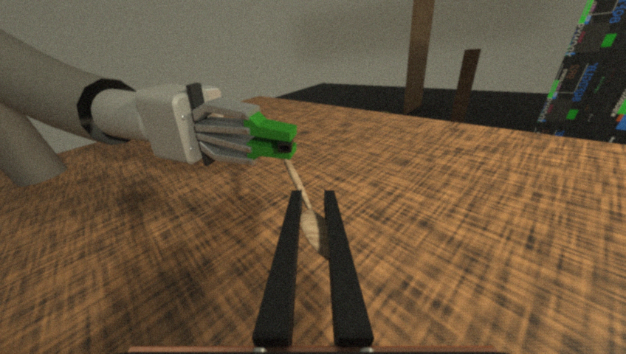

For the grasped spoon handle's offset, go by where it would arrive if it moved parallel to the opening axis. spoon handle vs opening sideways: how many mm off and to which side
4.3 mm, right
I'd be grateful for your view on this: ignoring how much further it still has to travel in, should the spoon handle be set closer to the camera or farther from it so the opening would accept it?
closer
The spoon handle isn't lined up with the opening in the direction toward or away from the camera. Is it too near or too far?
Too far
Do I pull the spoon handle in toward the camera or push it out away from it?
Pull it in toward the camera, 6.3 mm.
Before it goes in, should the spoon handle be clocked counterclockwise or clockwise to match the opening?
counterclockwise
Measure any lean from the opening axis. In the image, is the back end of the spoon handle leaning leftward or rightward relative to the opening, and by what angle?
Rightward, 18°
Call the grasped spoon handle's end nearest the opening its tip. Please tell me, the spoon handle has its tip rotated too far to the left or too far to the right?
Too far to the left.
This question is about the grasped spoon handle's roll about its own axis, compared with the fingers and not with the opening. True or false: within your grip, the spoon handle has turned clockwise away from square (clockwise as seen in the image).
True
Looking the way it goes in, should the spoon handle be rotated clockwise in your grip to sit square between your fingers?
No
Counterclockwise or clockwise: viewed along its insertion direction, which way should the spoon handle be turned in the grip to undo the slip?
It should be turned counterclockwise in the grip.
